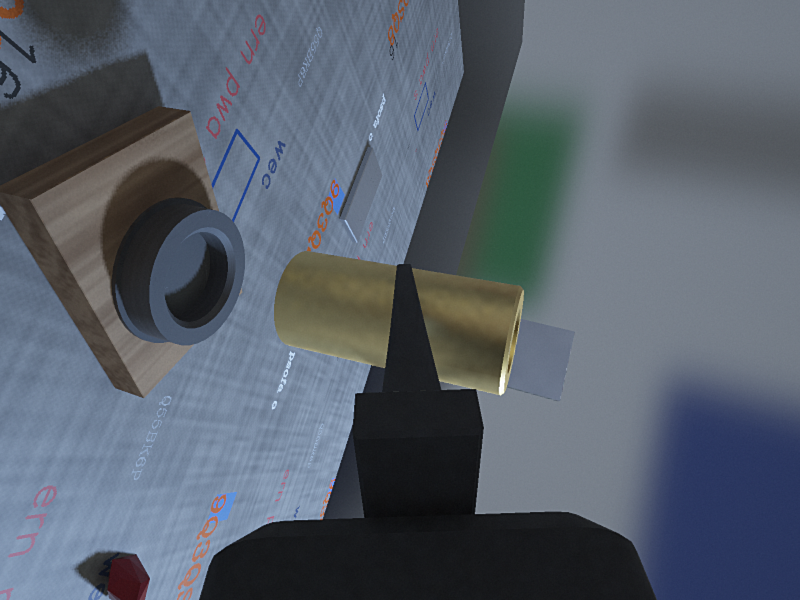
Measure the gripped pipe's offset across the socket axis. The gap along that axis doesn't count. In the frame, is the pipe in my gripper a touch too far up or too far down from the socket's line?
up
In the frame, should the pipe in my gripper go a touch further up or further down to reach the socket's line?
down
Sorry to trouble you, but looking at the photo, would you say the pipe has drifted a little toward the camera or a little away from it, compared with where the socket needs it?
away
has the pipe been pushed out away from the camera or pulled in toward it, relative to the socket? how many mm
pushed out away from the camera, 1.8 mm
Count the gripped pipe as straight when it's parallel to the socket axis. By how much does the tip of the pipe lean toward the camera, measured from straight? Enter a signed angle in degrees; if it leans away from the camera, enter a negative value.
-2°
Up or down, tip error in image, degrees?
Down 3°
